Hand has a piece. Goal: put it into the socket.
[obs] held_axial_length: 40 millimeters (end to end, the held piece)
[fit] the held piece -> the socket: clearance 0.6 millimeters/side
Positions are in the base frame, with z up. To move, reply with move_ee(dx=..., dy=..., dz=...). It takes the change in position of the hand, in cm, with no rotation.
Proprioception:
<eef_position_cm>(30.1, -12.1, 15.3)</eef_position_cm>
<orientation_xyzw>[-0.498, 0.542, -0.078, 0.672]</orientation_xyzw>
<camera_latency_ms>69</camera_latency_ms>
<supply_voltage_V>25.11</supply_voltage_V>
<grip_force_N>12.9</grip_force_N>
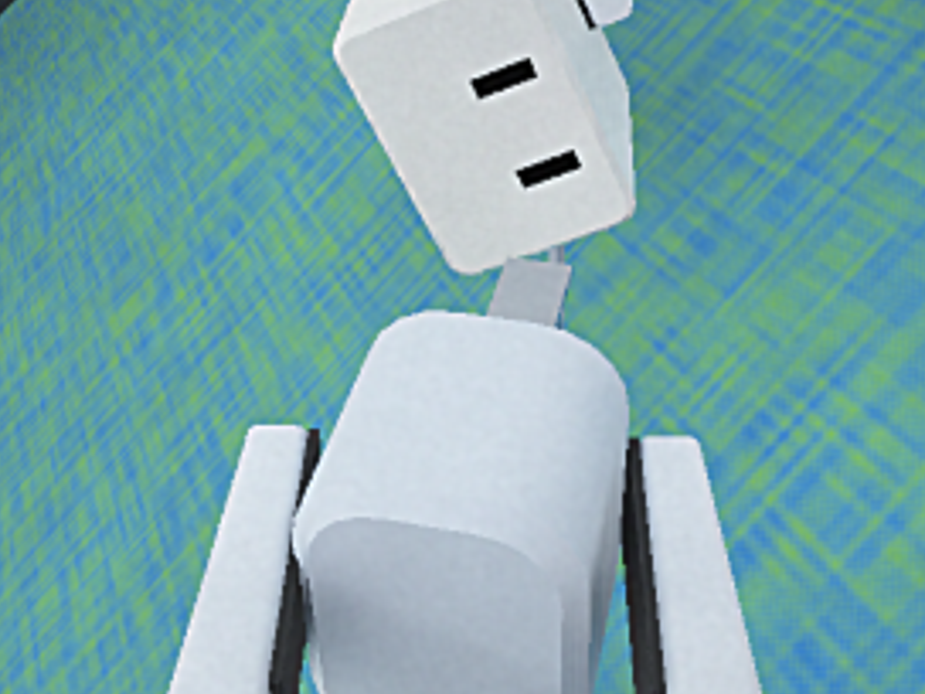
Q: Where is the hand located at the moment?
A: (30.1, -12.1, 15.3)
